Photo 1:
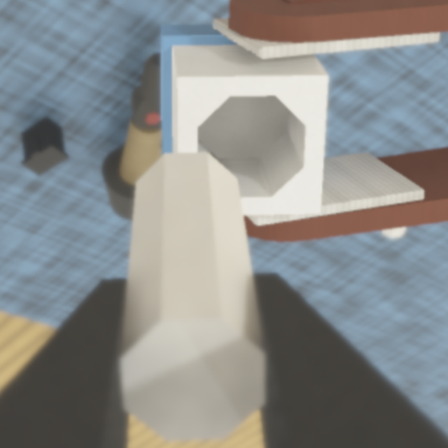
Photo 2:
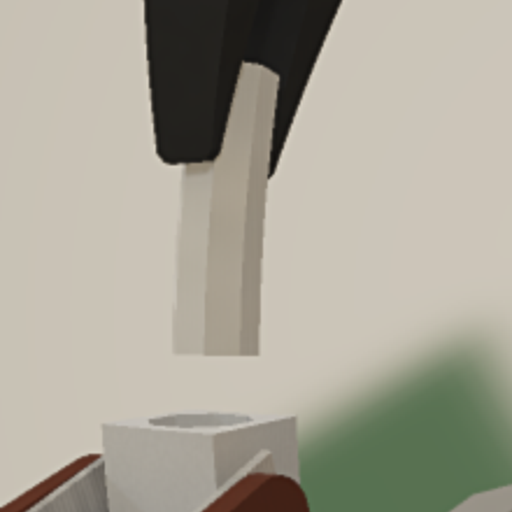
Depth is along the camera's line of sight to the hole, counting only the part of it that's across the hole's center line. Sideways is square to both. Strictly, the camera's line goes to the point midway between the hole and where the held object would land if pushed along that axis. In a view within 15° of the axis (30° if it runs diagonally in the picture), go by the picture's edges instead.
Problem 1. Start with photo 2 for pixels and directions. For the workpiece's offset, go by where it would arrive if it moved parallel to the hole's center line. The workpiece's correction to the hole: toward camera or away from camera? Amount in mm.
Toward camera, 10 mm.
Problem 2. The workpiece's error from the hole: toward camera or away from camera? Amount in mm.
Away from camera, 10 mm.
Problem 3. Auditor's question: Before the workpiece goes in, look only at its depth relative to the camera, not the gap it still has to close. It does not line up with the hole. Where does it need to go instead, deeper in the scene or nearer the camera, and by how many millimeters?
Nearer the camera, 10 mm
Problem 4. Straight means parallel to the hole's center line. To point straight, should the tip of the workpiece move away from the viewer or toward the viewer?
away
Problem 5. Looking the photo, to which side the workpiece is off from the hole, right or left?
Right
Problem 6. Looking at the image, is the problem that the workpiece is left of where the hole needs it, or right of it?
It's right of it.
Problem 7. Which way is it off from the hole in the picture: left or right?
Right
